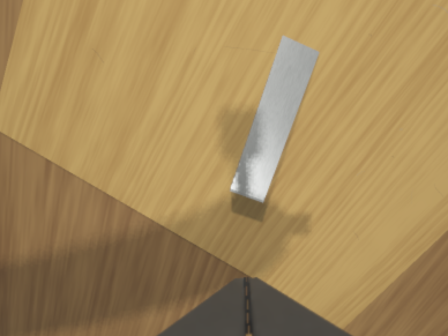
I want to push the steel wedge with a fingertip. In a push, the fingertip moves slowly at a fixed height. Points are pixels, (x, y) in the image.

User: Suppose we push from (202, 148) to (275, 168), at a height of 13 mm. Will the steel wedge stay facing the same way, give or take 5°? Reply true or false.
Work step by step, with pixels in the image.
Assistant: In the image, it goes mostly right.
The center of mass is at (264, 143).
The push's line passes below the center of mass.
Pushing right, below the center of mass, turns it counterclockwise.
Answer: false
